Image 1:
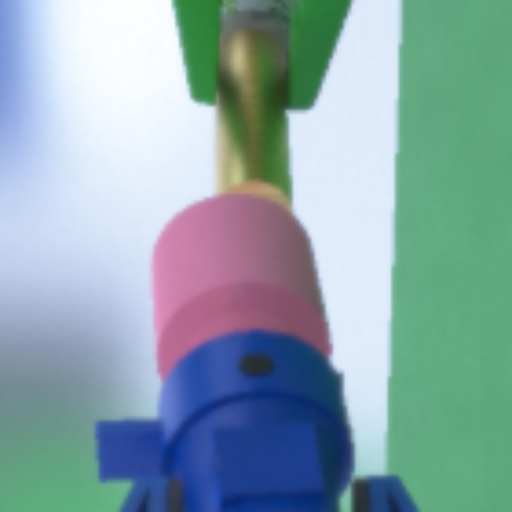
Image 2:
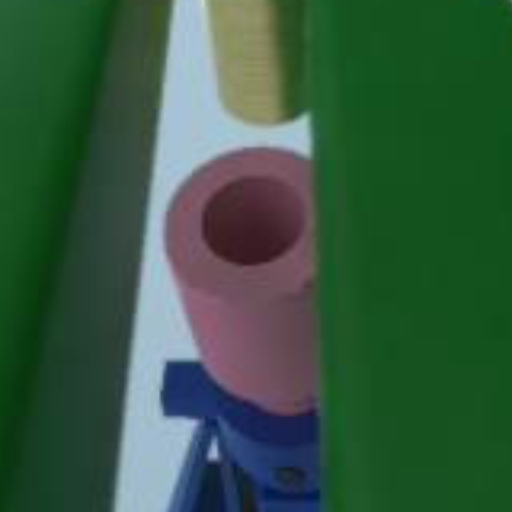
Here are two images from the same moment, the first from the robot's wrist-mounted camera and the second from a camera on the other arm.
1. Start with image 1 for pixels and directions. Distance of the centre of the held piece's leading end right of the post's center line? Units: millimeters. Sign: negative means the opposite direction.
-2.9
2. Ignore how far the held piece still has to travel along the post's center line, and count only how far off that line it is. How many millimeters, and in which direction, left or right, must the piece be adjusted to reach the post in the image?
2.9 mm, right
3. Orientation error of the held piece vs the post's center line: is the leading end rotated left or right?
left
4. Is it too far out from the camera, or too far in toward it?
Too far in toward the camera, 4.0 mm.
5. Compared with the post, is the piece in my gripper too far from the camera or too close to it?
It's too close to the camera.
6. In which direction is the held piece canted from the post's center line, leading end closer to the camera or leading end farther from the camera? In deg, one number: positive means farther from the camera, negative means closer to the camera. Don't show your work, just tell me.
0
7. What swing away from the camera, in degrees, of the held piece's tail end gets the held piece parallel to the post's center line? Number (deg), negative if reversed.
0
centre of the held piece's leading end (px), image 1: [232, 263]
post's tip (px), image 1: [253, 216]
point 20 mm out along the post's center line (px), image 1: [255, 299]
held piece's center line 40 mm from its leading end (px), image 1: [258, 464]
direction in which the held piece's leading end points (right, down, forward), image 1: [-0.09, -0.68, 0.73]
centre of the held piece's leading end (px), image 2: [252, 218]
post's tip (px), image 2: [268, 85]
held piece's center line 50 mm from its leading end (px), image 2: [308, 444]
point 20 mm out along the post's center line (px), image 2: [282, 202]
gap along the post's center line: 17.7 mm
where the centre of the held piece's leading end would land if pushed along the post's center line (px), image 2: [238, 113]
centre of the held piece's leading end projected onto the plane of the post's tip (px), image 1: [232, 192]
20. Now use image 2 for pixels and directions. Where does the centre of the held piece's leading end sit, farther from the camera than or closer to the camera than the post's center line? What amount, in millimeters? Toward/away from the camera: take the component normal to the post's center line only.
closer, 3.4 mm
